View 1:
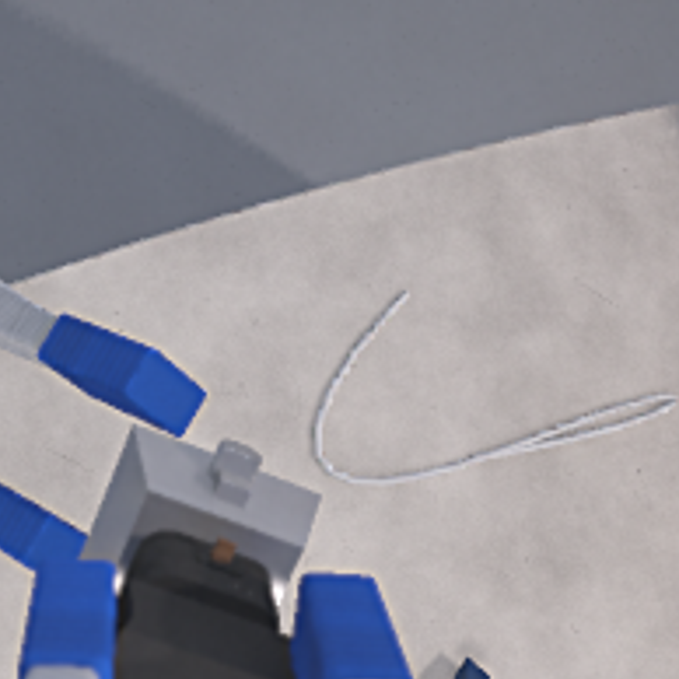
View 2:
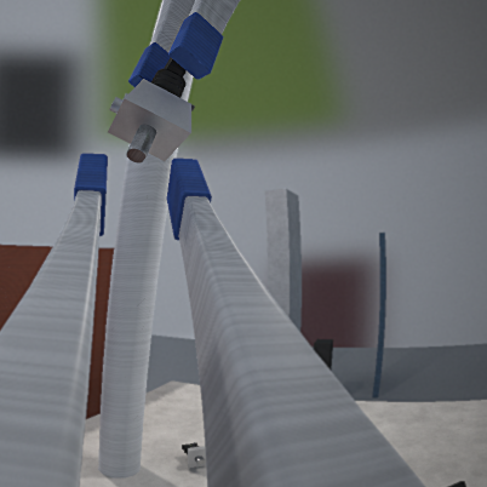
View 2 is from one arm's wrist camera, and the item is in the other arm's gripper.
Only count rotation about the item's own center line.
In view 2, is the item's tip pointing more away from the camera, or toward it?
toward
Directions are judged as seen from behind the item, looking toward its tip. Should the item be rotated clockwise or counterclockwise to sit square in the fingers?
counterclockwise
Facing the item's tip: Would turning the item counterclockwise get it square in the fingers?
no
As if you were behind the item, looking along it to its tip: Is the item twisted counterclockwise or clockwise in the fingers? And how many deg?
18 degrees clockwise
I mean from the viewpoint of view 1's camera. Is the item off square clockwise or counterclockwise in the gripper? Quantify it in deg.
18 degrees clockwise
